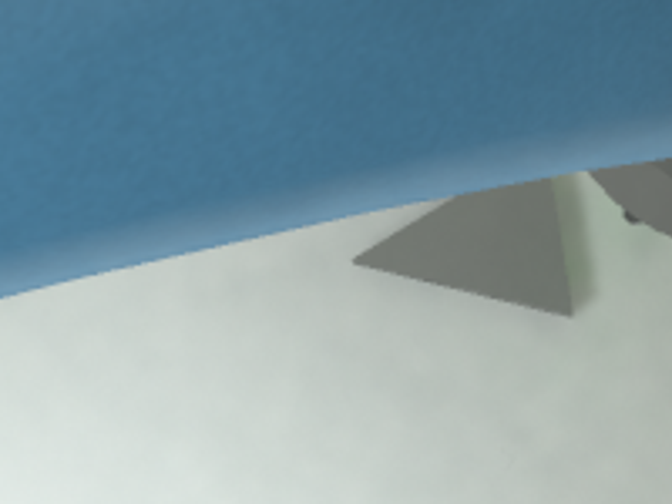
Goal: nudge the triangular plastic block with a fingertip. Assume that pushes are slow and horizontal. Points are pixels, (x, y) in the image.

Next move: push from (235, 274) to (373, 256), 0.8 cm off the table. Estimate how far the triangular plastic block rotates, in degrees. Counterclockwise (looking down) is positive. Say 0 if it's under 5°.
0
